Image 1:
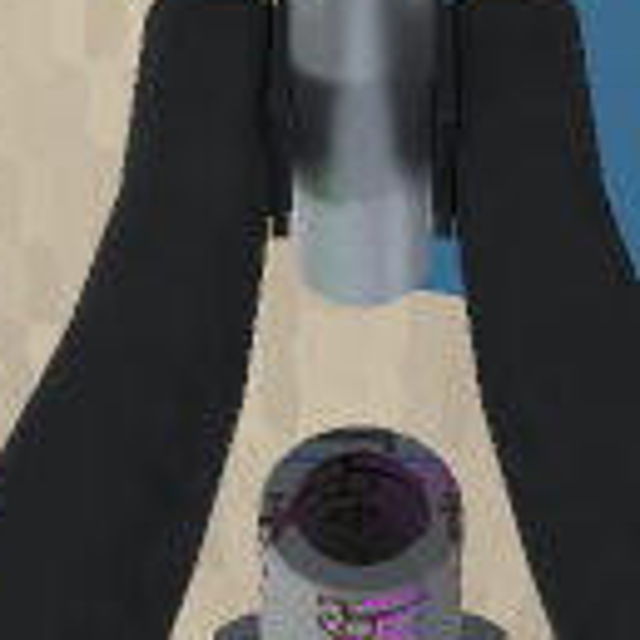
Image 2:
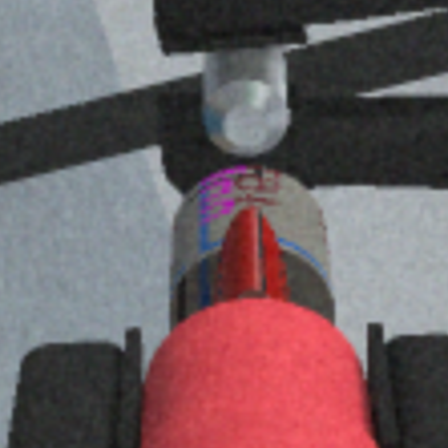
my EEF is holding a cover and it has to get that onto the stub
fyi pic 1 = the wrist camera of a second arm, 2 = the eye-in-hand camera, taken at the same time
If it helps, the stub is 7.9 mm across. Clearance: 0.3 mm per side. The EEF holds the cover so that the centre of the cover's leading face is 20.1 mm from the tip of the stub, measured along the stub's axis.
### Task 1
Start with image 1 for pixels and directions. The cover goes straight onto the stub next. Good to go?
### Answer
Yes. It's lined up and straight, so guide it straight on.
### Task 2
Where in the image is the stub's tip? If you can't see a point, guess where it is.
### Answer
(362, 277)
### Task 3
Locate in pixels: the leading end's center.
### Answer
(360, 506)
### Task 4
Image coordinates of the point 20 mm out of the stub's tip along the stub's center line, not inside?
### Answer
(362, 506)
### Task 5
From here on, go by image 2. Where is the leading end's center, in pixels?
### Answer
(249, 234)
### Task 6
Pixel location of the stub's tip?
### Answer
(246, 126)
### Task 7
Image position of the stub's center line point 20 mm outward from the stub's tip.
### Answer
(250, 234)
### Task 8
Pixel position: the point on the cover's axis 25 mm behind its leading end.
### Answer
(255, 409)
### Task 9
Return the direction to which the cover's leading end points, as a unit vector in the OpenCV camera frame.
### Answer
[0.01, -0.34, 0.94]
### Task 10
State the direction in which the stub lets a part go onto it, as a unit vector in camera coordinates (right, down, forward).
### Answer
[0.01, -0.34, 0.94]
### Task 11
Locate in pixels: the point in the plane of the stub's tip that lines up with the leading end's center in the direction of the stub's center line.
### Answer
(245, 125)
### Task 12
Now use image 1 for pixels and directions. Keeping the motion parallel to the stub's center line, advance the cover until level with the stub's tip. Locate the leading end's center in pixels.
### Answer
(360, 276)
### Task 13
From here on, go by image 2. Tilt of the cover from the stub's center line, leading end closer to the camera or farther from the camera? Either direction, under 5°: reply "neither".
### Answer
neither
